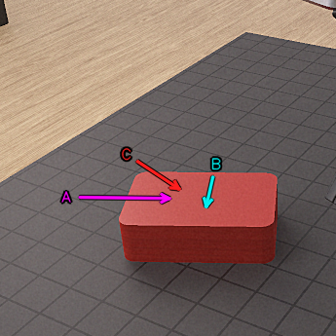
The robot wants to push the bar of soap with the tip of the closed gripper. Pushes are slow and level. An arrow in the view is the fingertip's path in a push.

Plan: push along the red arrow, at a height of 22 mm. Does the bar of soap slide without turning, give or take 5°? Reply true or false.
false
